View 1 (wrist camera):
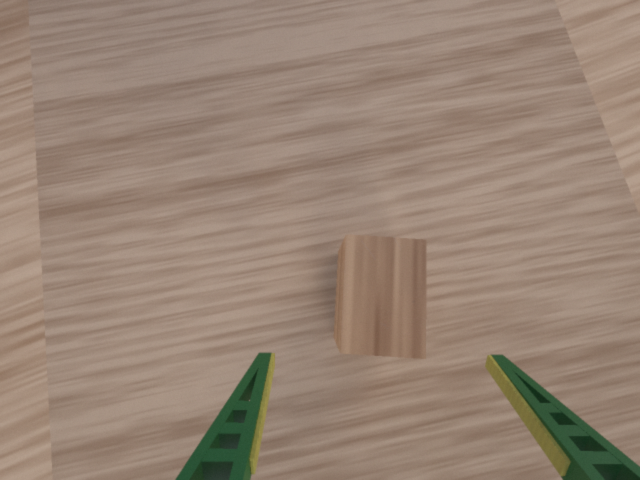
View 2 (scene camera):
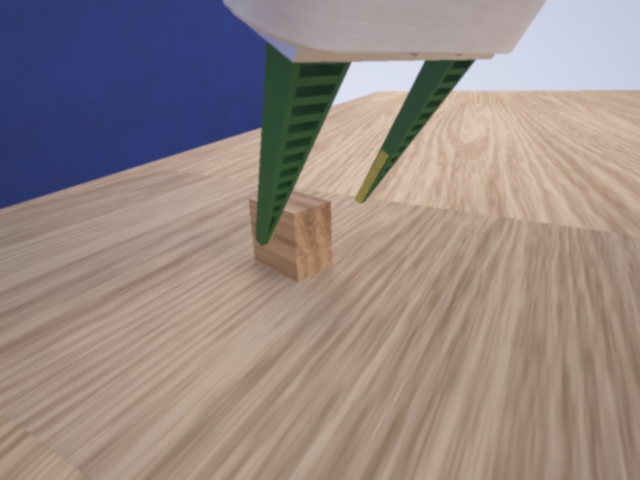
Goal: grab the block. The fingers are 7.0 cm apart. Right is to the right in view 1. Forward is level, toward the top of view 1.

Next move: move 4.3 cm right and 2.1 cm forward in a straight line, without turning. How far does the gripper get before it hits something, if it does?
About 2.5 cm
